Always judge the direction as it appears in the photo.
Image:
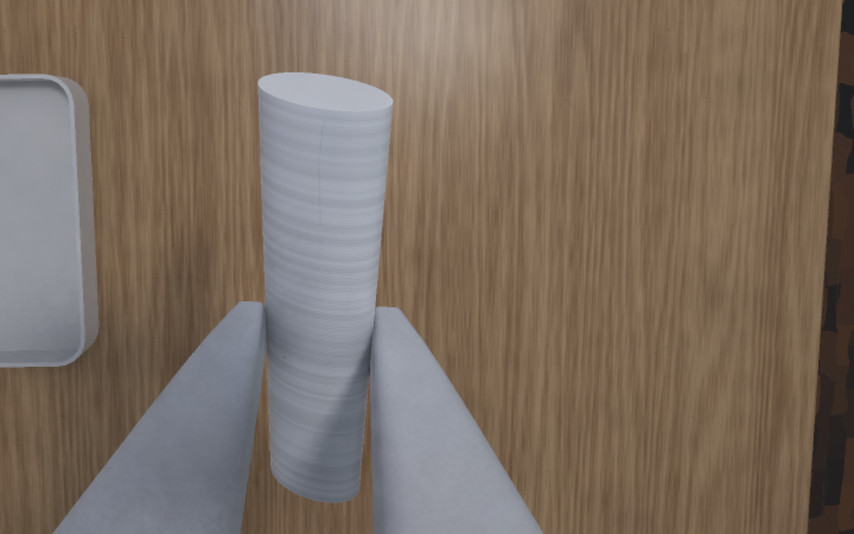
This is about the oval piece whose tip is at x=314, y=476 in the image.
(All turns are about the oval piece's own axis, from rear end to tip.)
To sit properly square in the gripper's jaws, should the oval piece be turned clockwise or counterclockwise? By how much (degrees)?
counterclockwise, 18.2°
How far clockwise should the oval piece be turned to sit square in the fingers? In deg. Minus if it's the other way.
-18.2
